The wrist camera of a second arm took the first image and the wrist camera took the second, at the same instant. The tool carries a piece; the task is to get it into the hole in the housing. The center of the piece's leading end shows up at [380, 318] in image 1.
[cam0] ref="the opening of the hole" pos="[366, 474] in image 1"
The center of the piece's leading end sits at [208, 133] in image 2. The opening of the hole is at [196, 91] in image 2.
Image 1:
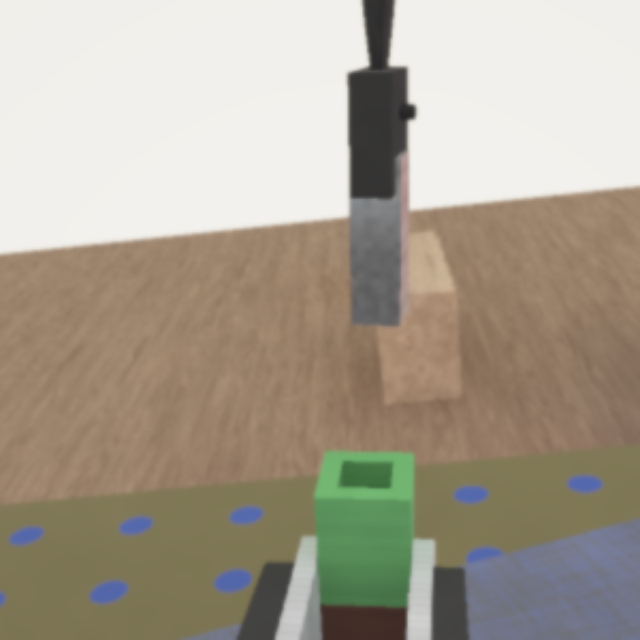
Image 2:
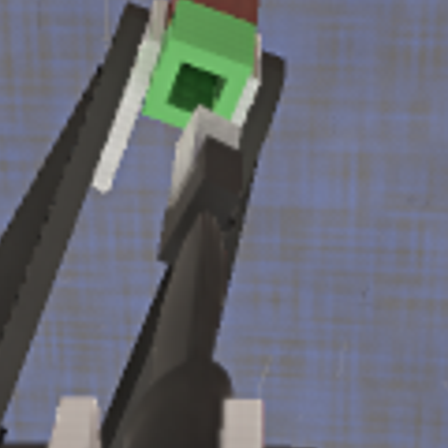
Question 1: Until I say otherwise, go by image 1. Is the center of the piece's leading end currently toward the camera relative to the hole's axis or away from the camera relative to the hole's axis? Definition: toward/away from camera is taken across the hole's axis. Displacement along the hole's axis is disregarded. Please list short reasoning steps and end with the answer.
Image 1: tip at [380, 318], hole at [366, 474]
Image 2: tip at [208, 133], hole at [196, 91]
Let g be the gap along the axis, d the offset away from image 1's camera, and s the offset to the right in image 1
s ≈ 1.6 mm
In image 1 it looks 14.5 mm out along the axis: 0.86 g + 0.5 d - 0.01 s = 14.5
In image 2 it looks 3.8 mm out along the axis: 0.39 g - 0.91 d + 0.11 s = 3.8
Solving: g = 15.4 mm, d = 2.6 mm
Answer: away

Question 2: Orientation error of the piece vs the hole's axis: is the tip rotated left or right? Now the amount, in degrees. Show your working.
Tip at [380, 318]
20 mm back along its center line: [379, 86]
If it were straight, that would be at [377, 87]
The difference has a component of 2.2 px right
At about 12.1 px/mm, that's 2.2 / 12.1 = 0.2 mm
Its tail end leans asin(0.2 / 20) = 1° that way, so its tip points left
Answer: 1° left

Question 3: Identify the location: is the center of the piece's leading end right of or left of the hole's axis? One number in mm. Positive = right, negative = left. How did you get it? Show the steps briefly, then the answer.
Tip at [380, 318], hole at [366, 474]
Gap along the axis ≈ 15.3 mm
Pushed straight in, it lands at [381, 461]
Its miss has a component of 16.1 px right
Scale that way ≈ 10.01 px/mm
Offset = 16.1 / 10.01 = 1.6 mm
Answer: 1.6

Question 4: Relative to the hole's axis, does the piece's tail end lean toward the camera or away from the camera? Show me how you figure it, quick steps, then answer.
If it were straight, the piece would be seen about 70° from end-on
It's seen about 72° from end-on
Its tail end leans 72 - 70 = 2° away from the camera, so its tip points toward the camera
Answer: away

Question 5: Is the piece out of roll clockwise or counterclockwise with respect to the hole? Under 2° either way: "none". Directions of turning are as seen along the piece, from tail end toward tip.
clockwise

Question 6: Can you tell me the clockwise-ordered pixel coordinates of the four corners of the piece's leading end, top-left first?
[361, 310], [407, 312], [400, 327], [351, 324]

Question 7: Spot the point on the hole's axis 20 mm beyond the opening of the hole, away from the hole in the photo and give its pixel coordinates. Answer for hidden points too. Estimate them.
[361, 277]

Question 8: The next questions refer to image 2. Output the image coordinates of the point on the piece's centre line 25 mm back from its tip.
[196, 247]

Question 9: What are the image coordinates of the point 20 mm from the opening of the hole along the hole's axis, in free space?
[182, 173]

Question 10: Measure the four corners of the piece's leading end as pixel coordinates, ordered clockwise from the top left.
[198, 103], [240, 124], [218, 162], [177, 142]

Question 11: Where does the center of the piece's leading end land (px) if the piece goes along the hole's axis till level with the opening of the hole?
[217, 73]

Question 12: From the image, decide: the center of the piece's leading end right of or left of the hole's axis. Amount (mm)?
1.9 mm right

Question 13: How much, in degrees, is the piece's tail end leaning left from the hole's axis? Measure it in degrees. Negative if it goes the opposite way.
-1
